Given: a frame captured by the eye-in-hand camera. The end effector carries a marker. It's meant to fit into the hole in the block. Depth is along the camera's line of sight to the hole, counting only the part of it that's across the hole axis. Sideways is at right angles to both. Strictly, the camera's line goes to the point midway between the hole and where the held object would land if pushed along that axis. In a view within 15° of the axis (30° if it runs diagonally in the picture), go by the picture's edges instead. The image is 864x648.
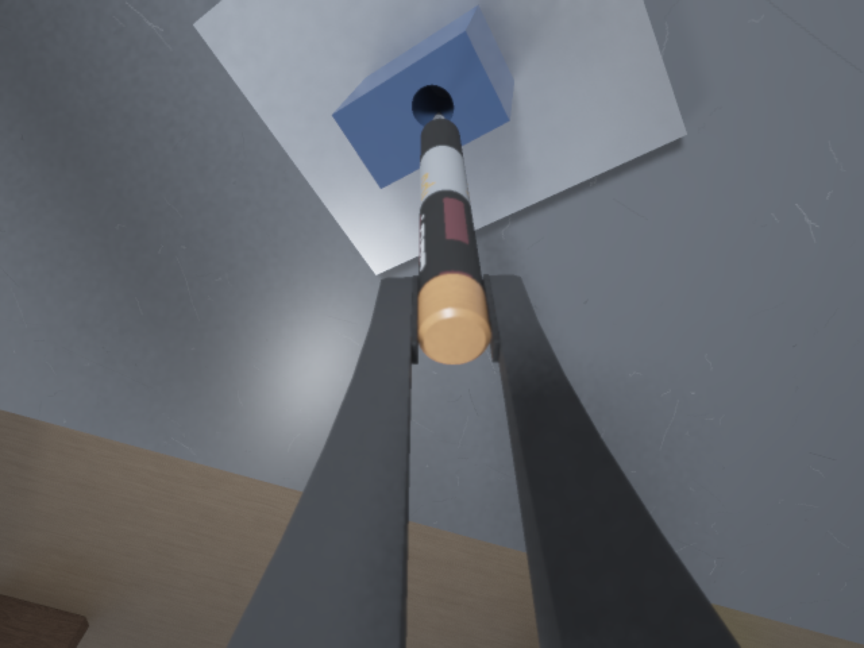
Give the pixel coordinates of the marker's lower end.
x=438, y=114
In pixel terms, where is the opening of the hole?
x=432, y=107
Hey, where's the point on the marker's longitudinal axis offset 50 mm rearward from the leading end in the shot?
x=442, y=169
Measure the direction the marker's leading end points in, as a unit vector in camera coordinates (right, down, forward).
[-0.01, -0.61, 0.79]
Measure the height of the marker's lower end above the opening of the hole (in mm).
1.4 mm
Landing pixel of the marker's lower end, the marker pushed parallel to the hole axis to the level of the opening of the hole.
x=439, y=113
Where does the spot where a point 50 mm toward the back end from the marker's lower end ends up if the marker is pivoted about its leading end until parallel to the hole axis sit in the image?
x=414, y=170
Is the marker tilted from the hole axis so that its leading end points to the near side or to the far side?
Far side
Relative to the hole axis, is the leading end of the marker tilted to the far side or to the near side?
Far side
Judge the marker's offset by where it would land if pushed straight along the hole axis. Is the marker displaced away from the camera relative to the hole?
Yes
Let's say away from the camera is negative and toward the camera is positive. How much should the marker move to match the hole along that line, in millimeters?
+0.9 mm
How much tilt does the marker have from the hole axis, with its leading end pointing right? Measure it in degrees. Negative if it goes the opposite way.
-8
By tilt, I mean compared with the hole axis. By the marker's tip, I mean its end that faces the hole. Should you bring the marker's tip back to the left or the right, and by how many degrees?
The right, 8°
